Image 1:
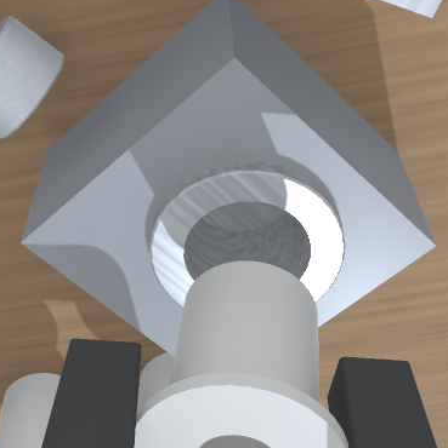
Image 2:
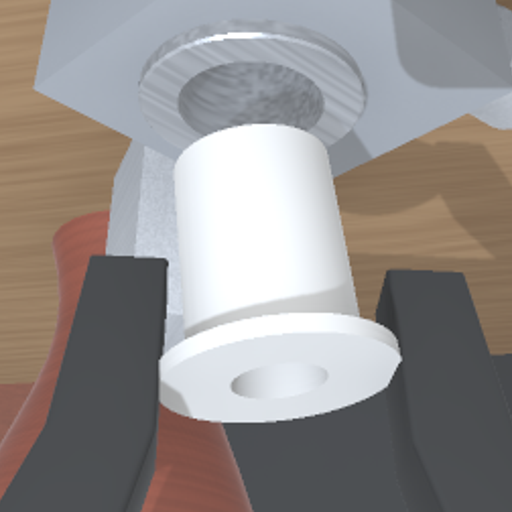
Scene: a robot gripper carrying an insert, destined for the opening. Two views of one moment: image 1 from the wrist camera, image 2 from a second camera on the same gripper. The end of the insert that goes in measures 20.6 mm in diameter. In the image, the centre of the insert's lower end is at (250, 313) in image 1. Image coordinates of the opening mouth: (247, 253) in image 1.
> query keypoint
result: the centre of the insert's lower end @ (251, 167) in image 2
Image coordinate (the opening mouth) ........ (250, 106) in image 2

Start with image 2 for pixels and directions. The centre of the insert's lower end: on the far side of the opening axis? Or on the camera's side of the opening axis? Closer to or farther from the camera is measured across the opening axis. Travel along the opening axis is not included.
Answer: camera's side
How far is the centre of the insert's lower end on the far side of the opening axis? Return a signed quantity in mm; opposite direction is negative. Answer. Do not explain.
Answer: -2.5
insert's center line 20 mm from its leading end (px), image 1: (241, 417)
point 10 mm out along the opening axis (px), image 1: (251, 294)
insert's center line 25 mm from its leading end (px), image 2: (276, 358)
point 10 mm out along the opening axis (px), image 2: (250, 167)
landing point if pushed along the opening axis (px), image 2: (251, 96)
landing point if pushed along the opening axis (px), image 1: (246, 265)
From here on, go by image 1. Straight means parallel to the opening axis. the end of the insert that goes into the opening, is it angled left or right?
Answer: right
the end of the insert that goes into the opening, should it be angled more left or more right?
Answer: left
